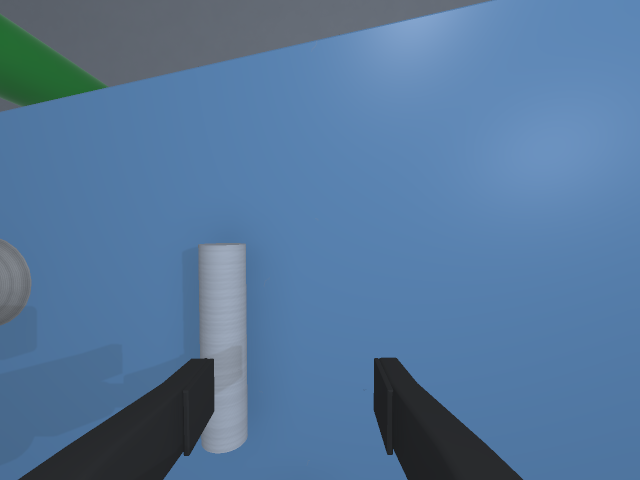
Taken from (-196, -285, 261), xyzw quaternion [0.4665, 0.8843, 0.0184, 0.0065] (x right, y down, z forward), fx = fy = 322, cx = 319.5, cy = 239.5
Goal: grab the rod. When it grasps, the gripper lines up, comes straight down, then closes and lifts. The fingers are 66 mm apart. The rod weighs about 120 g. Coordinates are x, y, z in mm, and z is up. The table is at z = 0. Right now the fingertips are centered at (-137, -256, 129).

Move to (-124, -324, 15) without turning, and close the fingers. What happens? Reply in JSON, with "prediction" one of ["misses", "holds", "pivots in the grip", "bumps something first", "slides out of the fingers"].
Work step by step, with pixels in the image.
Open fingertips: (179, 276) and (266, 276)
Their height above the table: 15 mm
Way in: clear.
The fingers overlap it by 19 mm from their tips.
Width at the pads: 34 mm
Once gripped, the pads press on it head-on.
Weight: about 120 g
Center of mass: (223, 342), 50 mm horizontally from the middle of where it's gripped
The pads can hold that.
Answer: {"prediction": "holds"}
